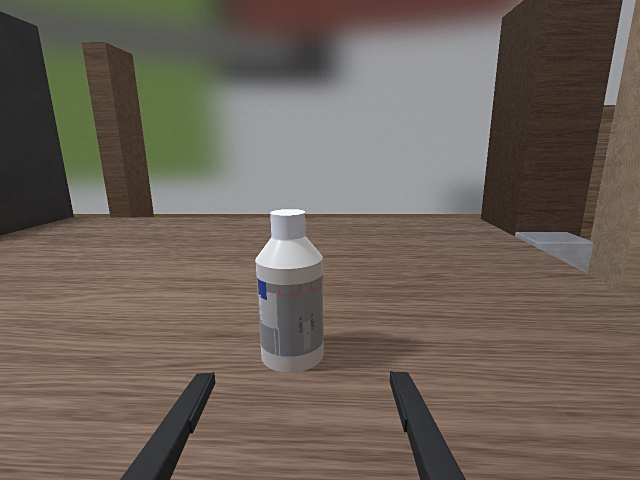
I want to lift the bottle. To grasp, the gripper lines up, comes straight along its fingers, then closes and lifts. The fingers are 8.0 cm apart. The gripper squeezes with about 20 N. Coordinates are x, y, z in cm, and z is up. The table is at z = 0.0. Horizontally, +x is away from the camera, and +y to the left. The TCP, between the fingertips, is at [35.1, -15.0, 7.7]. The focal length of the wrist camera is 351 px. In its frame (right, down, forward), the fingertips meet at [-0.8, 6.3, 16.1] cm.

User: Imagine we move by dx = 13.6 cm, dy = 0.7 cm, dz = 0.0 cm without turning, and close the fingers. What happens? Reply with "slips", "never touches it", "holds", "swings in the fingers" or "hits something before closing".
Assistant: holds
